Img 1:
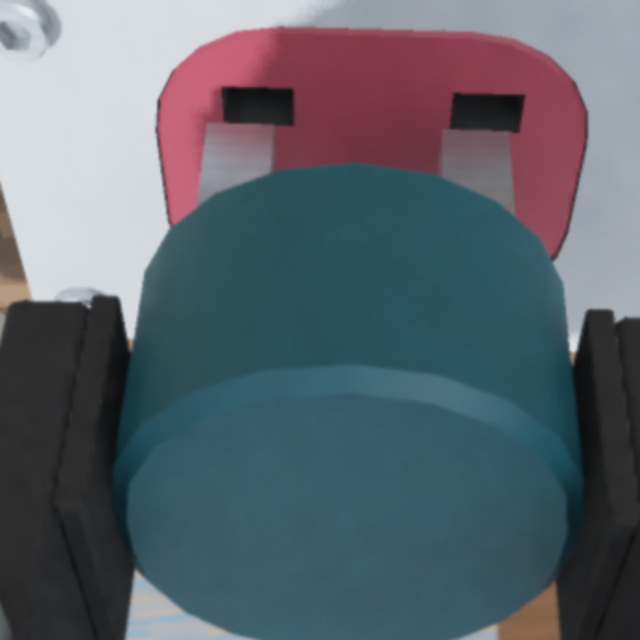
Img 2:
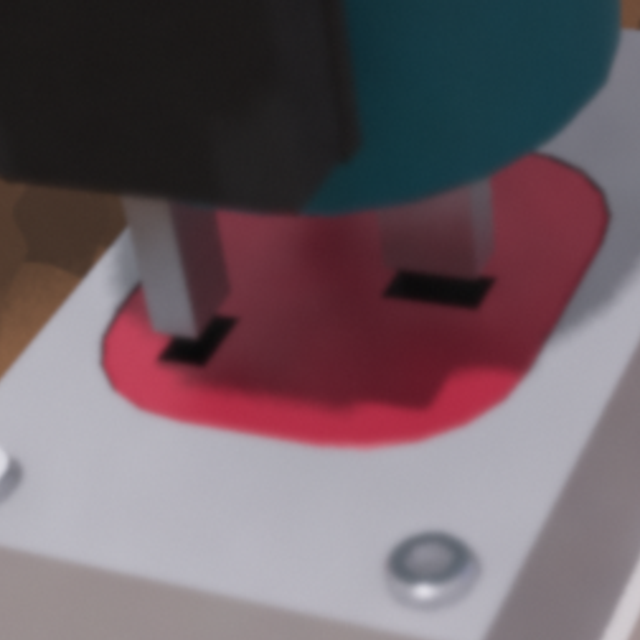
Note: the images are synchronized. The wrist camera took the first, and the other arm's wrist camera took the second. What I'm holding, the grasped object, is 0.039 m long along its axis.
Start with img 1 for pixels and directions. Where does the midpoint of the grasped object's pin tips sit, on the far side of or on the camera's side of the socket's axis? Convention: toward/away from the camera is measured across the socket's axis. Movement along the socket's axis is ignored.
Far side
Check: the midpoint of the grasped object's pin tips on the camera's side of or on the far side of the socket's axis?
Far side
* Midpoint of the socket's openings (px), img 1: (369, 184)
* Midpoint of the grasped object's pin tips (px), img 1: (355, 213)
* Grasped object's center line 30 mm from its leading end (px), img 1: (348, 455)
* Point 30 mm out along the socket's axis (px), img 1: (364, 419)
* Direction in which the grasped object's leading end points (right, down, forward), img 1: [0.02, -0.81, 0.59]
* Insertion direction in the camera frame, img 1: [0.02, -0.81, 0.58]
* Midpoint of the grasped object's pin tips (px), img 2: (354, 253)
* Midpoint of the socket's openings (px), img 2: (355, 276)
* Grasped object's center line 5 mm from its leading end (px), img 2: (347, 199)
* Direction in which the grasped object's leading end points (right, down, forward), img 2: [0.17, 0.67, 0.72]
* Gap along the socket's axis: 3 mm
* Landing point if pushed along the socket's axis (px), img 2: (359, 287)
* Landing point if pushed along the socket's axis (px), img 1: (356, 190)
